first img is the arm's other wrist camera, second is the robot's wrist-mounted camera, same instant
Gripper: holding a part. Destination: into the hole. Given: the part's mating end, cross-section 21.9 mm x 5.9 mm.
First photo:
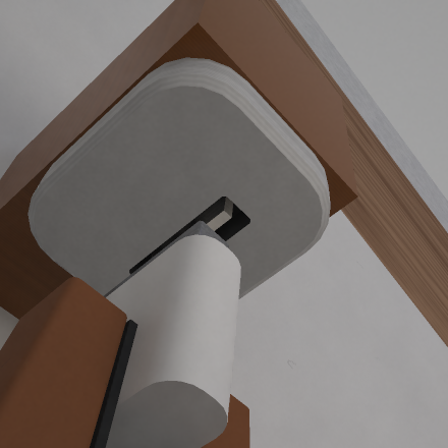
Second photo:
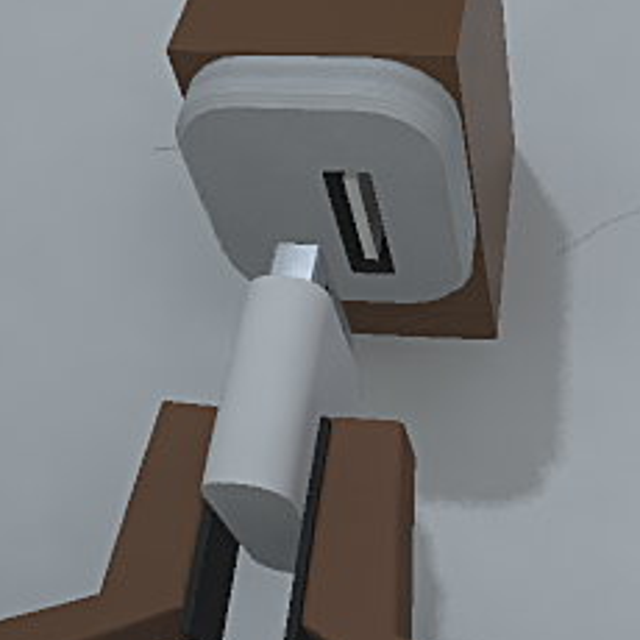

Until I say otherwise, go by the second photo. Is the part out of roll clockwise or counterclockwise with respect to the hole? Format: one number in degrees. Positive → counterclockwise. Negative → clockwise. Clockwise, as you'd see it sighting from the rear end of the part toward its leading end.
0

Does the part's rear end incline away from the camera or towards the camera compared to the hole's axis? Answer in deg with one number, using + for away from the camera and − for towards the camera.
0

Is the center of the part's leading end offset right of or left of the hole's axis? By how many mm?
Left, 4 mm

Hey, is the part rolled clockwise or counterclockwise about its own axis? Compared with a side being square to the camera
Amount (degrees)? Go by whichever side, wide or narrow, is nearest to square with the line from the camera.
Counterclockwise, 18°
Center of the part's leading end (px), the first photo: [162, 273]
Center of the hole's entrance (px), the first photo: [188, 247]
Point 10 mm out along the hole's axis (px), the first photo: [180, 284]
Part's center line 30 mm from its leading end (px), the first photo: [123, 434]
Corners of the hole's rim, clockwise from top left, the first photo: [127, 271], [224, 194], [252, 221], [155, 294]
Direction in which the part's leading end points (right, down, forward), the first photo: [0.00, -0.59, 0.80]
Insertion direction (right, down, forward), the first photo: [0.00, -0.59, 0.80]
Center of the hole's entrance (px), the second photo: [360, 225]
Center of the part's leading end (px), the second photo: [317, 293]
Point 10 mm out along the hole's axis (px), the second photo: [348, 288]
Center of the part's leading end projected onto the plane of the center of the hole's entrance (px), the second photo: [332, 223]
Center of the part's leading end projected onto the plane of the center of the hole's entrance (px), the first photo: [172, 231]
